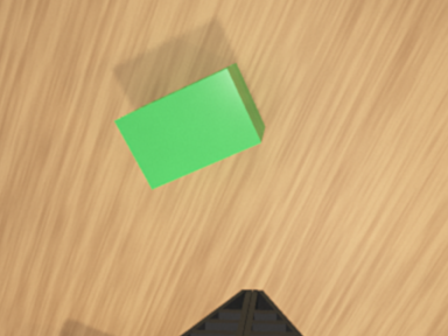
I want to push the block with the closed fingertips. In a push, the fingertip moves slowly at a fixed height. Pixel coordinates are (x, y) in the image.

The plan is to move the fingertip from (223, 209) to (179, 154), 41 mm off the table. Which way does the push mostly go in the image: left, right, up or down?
up

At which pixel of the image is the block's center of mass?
(195, 123)

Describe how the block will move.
It slides, and turns clockwise by about 20° (seen from above).
